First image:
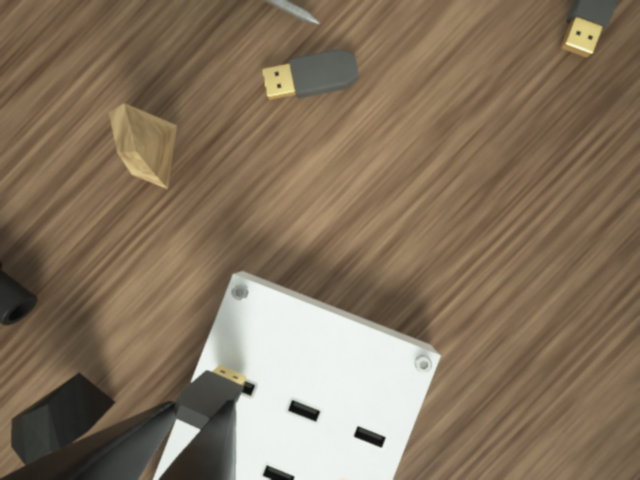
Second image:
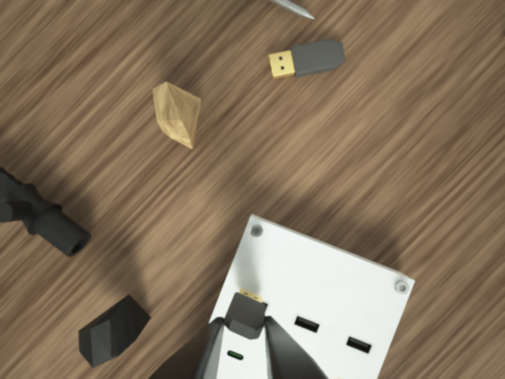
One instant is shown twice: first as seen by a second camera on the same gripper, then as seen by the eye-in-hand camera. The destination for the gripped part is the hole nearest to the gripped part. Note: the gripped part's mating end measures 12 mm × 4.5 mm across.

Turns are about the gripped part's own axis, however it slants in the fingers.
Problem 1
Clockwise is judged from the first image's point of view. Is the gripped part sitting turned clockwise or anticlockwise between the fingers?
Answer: clockwise

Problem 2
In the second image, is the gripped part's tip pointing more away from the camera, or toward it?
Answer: away

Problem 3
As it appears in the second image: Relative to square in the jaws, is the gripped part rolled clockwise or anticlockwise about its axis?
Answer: clockwise

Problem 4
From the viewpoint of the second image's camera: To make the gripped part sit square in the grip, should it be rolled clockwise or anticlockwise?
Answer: anticlockwise
